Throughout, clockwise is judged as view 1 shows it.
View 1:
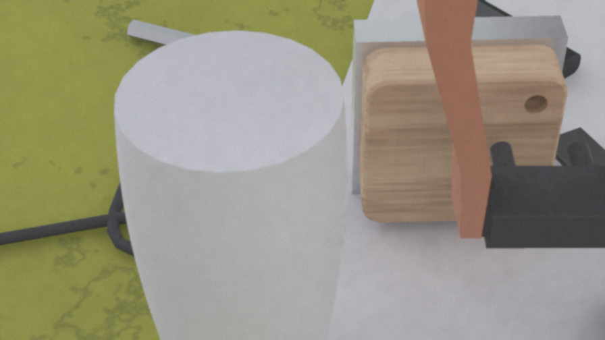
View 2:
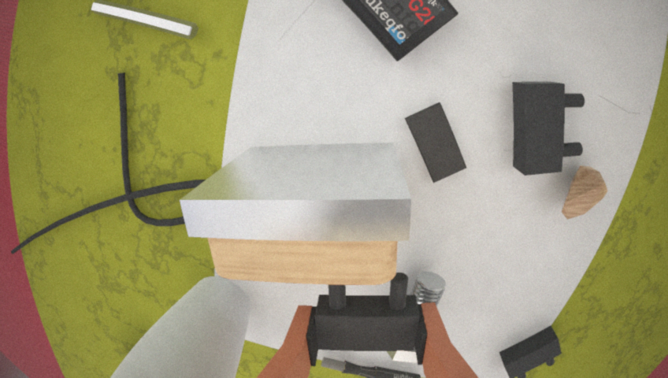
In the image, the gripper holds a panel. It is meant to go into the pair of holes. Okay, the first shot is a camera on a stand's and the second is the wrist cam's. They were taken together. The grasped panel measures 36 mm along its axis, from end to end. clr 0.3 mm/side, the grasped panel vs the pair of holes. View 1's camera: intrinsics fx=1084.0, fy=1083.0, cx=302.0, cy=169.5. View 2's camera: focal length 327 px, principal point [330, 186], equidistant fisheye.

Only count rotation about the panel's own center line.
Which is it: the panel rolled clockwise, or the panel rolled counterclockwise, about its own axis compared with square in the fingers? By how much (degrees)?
Counterclockwise, 1 degree
